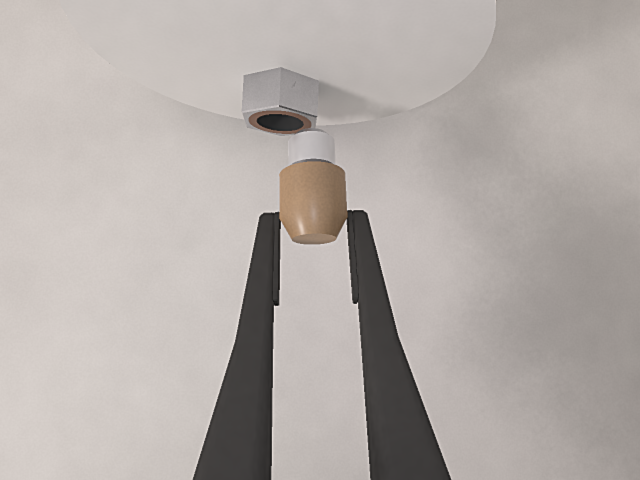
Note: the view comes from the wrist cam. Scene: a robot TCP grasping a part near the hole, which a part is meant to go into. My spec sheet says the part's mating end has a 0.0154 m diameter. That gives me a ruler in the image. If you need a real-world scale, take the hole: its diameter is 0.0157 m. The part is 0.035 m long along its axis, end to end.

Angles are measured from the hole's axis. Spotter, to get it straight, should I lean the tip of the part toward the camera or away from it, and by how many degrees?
Toward the camera, 9.7°
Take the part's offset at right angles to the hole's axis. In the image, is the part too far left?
No
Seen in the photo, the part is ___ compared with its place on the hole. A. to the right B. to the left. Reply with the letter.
A
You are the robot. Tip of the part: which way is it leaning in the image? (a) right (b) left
b
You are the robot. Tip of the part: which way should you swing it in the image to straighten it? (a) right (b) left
a
